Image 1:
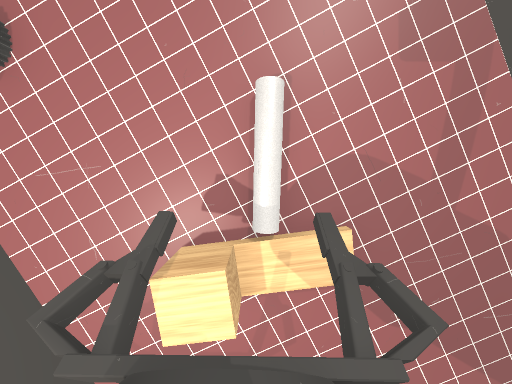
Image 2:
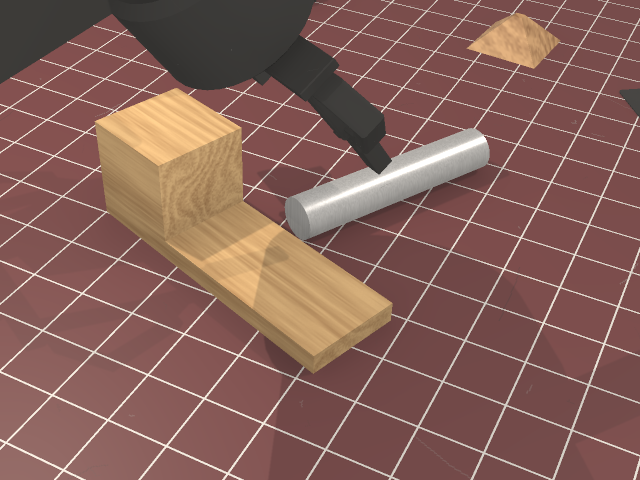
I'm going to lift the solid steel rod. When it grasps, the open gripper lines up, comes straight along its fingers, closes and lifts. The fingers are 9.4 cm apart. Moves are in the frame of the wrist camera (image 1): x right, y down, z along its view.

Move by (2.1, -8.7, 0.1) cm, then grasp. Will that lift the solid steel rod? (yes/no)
no
